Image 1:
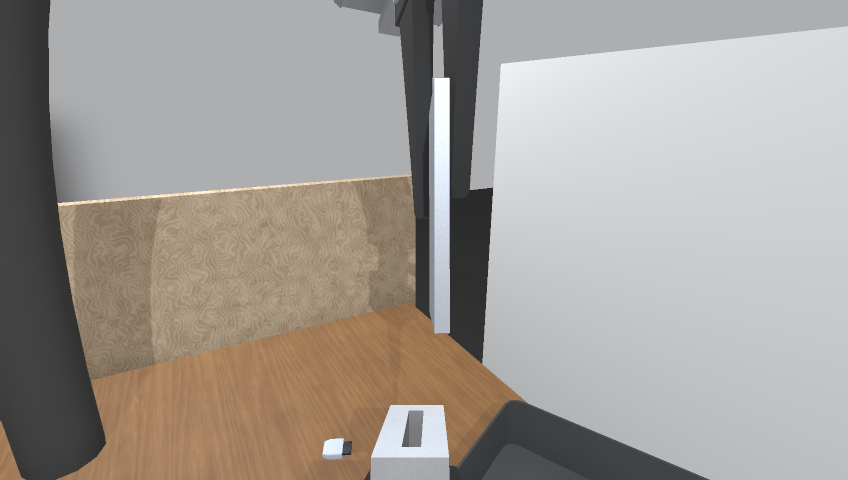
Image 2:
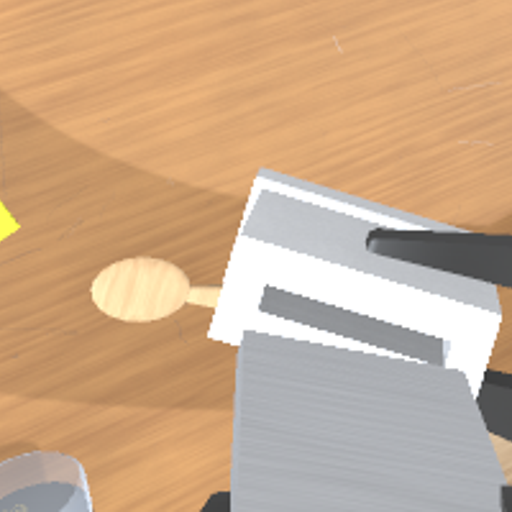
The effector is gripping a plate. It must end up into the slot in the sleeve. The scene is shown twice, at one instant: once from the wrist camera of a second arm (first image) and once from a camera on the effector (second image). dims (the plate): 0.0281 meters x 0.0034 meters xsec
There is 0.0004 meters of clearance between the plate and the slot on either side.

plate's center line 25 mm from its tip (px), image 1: x=438, y=224
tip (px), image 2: x=352, y=362
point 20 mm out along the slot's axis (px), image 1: x=413, y=343
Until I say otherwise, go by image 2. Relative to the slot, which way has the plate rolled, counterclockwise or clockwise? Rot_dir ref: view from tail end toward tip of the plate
counterclockwise
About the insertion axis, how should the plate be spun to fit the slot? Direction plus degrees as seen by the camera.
CW 3°
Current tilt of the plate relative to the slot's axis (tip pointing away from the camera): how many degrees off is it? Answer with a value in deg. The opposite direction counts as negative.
-1
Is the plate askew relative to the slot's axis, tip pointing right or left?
left
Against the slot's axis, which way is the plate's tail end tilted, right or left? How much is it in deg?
8° right
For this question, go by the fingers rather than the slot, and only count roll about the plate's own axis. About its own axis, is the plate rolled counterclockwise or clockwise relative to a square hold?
clockwise
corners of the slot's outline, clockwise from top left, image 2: x=265, y=283, x=453, y=341, x=444, y=368, x=256, y=310
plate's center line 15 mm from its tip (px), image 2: x=363, y=428
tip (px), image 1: x=438, y=321
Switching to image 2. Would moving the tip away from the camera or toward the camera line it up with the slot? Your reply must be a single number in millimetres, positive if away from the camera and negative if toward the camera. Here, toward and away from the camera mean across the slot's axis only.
6.3
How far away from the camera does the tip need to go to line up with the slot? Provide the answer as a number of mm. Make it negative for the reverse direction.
6.3
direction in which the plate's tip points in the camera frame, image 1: [0.00, 1.00, 0.01]
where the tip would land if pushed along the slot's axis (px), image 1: x=439, y=425
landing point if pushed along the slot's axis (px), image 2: x=361, y=283
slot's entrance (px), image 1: x=414, y=426
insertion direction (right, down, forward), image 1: [0.01, 0.99, -0.13]
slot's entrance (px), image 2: x=355, y=326
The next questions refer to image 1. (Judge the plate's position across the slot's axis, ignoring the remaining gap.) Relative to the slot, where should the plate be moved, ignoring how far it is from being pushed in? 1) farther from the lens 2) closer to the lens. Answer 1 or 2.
2
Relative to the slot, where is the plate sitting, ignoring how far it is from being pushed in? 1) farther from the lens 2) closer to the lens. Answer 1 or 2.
1
